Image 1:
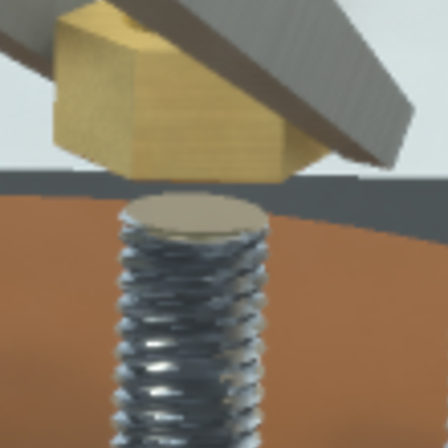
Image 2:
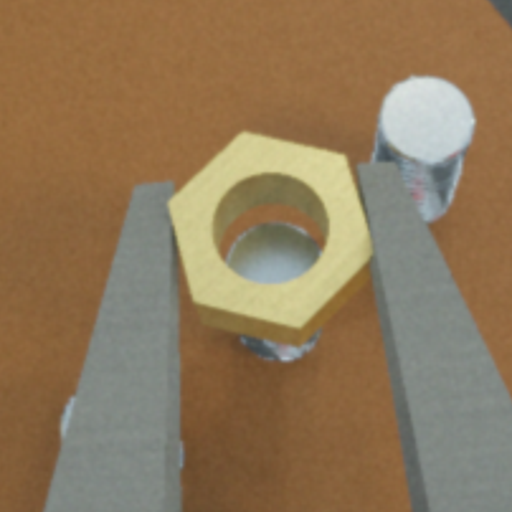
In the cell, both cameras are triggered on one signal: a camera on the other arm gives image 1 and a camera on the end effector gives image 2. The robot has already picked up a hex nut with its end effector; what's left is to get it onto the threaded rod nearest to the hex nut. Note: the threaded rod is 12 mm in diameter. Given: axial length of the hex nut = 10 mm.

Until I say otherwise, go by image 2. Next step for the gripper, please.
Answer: It's lined up and straight, so guide it straight on.
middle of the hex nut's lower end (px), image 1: (196, 149)
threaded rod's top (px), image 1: (195, 212)
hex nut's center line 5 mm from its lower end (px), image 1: (198, 86)
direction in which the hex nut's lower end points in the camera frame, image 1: [-0.02, 0.98, 0.21]
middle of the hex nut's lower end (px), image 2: (273, 255)
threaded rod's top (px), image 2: (275, 268)
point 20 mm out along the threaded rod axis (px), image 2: (270, 211)
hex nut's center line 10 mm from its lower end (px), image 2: (270, 227)
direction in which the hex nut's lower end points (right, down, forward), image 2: [0.05, 0.36, 0.93]
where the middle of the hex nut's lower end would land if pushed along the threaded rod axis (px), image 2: (274, 268)
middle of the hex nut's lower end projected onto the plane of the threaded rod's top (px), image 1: (194, 212)

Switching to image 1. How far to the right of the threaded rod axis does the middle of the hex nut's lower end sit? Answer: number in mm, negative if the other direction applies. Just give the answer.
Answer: 0
